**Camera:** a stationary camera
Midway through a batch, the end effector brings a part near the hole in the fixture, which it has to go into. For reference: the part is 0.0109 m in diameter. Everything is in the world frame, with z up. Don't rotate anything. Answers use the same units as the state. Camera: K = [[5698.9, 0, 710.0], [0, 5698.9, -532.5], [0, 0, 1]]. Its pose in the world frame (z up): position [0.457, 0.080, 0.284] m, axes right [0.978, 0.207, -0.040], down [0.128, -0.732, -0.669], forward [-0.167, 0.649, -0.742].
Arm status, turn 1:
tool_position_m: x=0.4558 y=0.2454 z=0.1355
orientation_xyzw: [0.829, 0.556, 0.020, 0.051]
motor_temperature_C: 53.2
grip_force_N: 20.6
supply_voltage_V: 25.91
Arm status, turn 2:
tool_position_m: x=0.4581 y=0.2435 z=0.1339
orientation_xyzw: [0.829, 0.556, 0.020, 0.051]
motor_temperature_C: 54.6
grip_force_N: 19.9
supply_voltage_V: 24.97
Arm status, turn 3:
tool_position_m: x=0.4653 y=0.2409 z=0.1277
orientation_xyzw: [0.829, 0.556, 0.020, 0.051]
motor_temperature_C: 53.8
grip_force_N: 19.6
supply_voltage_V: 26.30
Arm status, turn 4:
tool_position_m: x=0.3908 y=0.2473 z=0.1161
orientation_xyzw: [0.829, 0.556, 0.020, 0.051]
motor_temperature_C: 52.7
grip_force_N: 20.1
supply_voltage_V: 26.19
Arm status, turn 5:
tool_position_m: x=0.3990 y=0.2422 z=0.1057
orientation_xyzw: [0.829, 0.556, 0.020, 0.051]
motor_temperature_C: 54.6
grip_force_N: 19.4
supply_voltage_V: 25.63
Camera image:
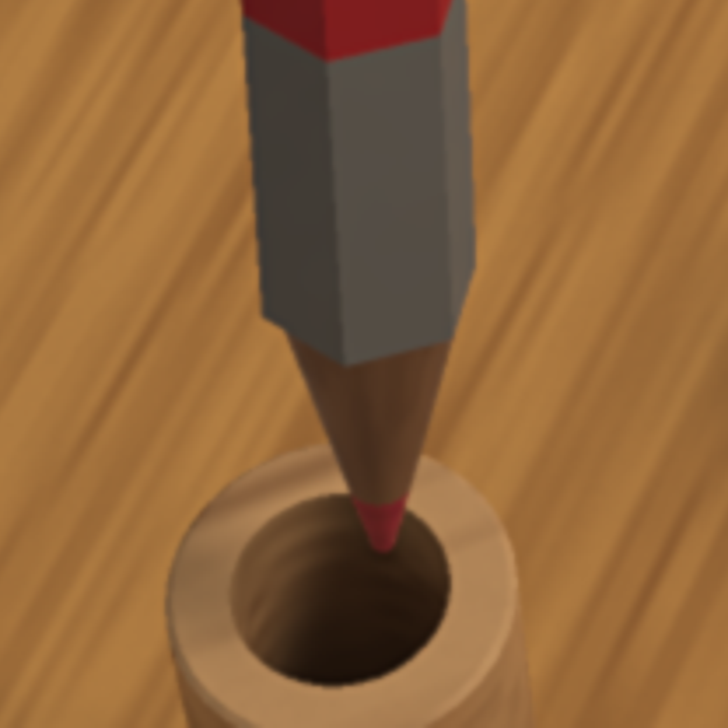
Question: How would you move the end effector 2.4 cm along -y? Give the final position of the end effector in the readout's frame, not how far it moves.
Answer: x=0.3990 y=0.2182 z=0.1057
